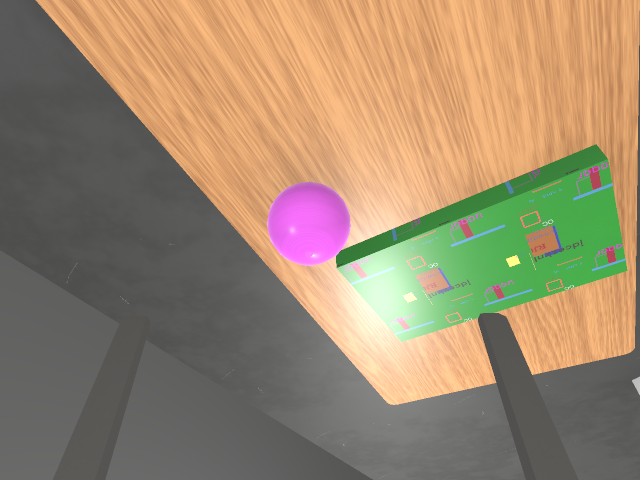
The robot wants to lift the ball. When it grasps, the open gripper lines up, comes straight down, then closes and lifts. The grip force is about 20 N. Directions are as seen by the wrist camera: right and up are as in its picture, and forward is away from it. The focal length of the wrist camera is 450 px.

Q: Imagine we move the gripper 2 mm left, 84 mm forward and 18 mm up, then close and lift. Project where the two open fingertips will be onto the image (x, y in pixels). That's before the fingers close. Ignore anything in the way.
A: (210, 251) and (414, 250)

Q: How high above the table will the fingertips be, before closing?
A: 39 mm

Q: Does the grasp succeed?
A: No.

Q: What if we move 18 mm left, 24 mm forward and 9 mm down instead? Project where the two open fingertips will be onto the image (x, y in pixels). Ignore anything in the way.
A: (124, 331) and (404, 329)

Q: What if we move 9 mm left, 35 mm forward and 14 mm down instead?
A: (161, 340) and (423, 337)
